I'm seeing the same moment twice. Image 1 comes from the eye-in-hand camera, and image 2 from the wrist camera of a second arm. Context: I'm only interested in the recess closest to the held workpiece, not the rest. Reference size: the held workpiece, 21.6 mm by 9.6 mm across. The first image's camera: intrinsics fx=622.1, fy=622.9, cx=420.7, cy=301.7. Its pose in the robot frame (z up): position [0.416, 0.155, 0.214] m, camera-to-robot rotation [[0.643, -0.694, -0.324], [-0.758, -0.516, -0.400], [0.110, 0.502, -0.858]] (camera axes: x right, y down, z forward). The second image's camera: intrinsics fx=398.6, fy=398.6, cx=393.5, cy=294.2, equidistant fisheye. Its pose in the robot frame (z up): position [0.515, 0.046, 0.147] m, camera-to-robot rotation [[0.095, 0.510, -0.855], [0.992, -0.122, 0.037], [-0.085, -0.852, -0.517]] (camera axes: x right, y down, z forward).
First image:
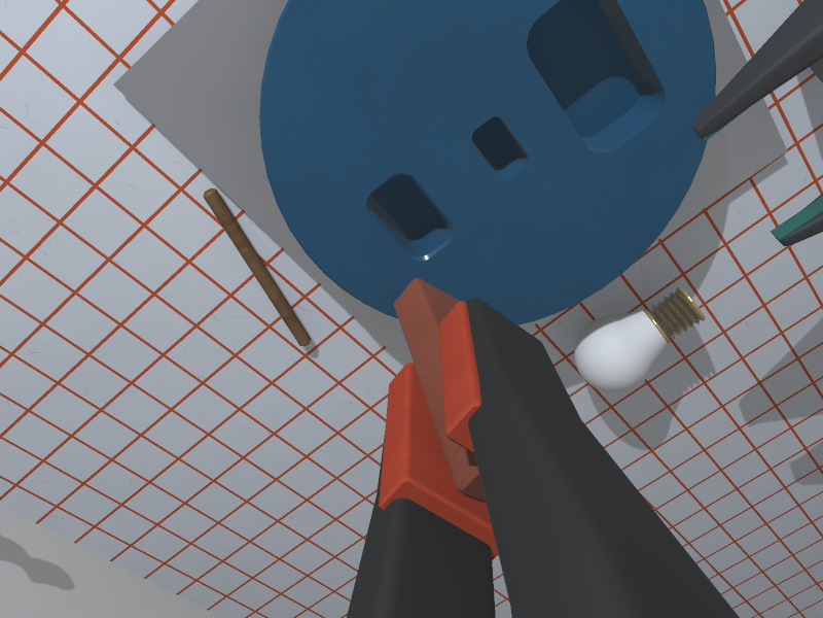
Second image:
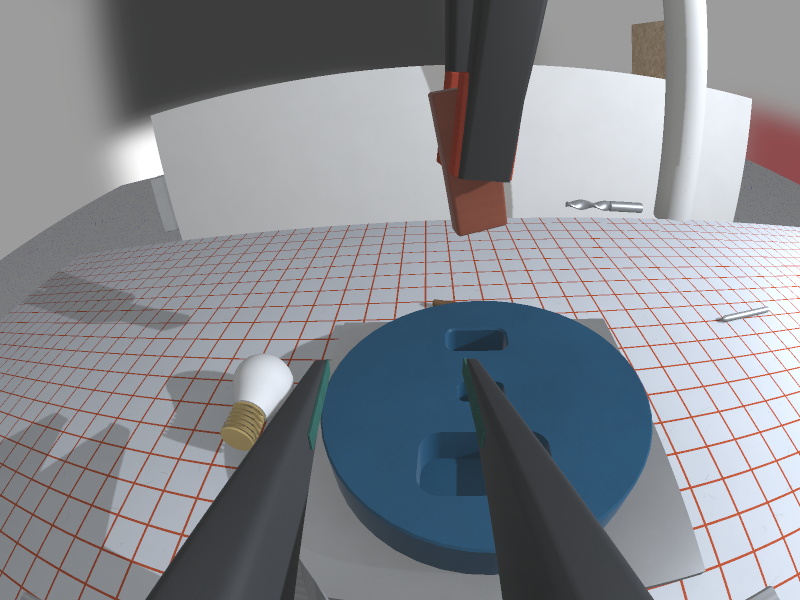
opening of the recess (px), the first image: (411, 218)
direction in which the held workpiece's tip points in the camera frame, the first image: [-0.23, -0.55, 0.80]
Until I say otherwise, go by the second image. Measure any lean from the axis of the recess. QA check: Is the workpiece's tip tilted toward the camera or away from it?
The tip is tilted 4° away from the camera.
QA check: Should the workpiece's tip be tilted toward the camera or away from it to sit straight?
The tip should be tilted 4° toward the camera.
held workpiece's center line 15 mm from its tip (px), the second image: (475, 192)
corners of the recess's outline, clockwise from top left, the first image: (363, 202), (403, 170), (457, 234), (418, 263)
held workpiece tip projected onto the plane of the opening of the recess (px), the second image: (477, 339)
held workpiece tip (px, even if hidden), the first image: (437, 308)
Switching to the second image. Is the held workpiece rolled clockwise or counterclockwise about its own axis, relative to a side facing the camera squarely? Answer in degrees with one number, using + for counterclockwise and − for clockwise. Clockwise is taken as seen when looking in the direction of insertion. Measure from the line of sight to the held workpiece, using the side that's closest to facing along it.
17
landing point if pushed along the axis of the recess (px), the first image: (413, 216)
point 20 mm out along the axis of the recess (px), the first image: (417, 244)
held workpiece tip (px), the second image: (479, 227)
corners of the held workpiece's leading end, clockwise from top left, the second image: (454, 229), (498, 218), (506, 225), (459, 236)
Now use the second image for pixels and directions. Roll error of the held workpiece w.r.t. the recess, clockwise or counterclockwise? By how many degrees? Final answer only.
counterclockwise, 15 deg
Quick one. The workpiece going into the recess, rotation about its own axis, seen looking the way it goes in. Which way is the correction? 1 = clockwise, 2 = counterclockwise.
1
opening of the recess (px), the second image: (476, 338)
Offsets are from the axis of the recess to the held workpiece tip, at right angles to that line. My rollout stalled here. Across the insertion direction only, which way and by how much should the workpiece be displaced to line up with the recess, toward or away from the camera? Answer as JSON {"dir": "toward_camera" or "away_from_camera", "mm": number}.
{"dir": "away_from_camera", "mm": 1.0}
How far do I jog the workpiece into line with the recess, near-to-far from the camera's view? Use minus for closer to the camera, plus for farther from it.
+1.0 mm
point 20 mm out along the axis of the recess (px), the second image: (477, 304)
